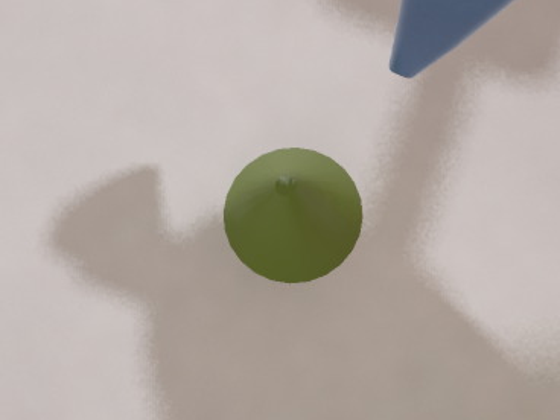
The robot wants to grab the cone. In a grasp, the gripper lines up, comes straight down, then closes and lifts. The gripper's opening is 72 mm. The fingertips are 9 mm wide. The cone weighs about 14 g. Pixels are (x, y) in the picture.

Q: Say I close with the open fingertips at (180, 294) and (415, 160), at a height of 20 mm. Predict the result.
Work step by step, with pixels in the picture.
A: Way in: clear.
The fingers overlap it by 8 mm from their tips.
They meet a corner or a slope.
That's too steep for friction to hold.
Answer: It slips out as the fingers close.
